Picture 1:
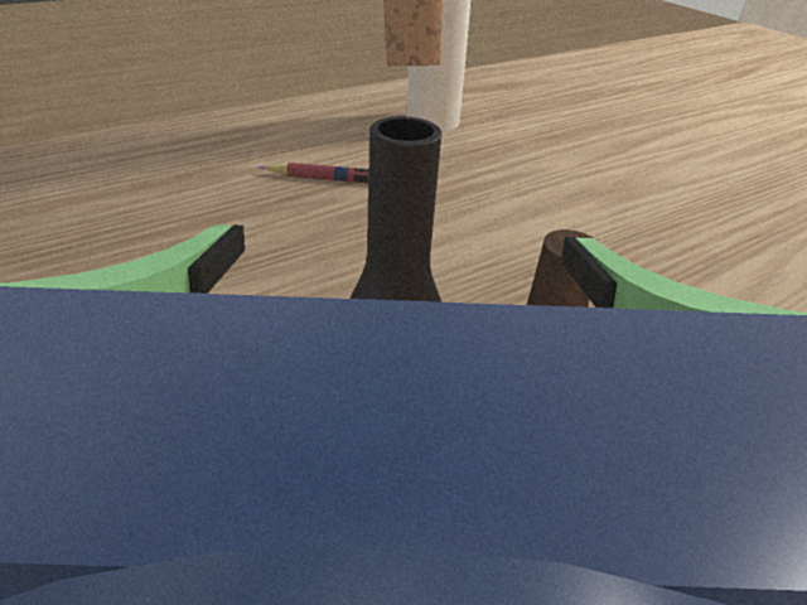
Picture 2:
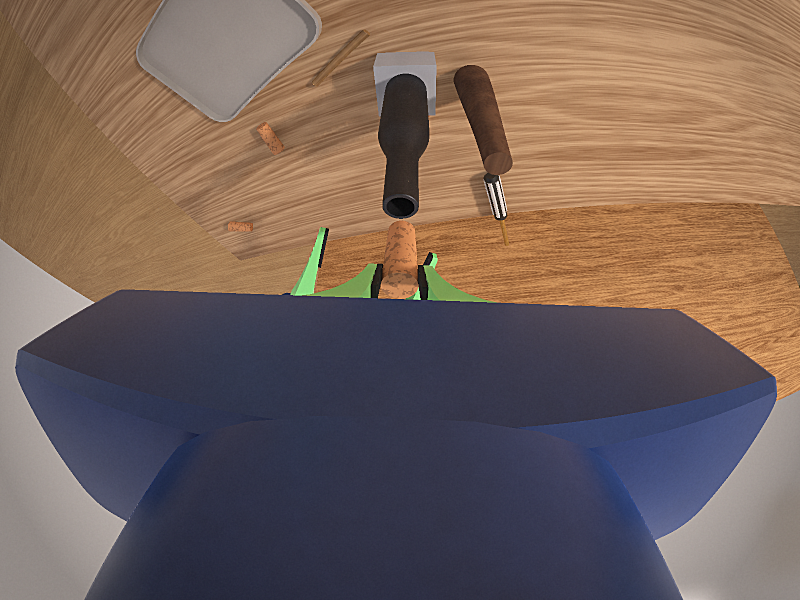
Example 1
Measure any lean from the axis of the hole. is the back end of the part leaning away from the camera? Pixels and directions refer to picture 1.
yes
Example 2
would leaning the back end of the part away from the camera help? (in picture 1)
no
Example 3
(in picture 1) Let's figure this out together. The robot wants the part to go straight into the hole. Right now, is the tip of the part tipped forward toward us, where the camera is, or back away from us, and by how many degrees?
Forward toward us, 15 degrees.
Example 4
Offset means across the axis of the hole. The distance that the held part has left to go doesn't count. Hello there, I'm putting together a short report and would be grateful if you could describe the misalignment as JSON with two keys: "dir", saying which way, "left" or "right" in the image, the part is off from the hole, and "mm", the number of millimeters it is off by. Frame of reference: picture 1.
{"dir": "right", "mm": 1.1}
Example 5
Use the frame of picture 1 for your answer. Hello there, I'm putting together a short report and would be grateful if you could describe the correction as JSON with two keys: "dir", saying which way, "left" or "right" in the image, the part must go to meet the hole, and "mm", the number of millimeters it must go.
{"dir": "left", "mm": 1.1}
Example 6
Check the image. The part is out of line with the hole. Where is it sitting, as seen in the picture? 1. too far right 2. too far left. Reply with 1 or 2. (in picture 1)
1
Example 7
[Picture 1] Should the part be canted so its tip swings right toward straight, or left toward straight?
Left
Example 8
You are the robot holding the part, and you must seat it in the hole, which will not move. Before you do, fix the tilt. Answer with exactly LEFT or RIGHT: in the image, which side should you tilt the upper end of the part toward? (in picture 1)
RIGHT
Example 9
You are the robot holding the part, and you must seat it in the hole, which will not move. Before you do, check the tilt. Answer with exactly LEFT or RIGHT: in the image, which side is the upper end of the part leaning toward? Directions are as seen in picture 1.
LEFT
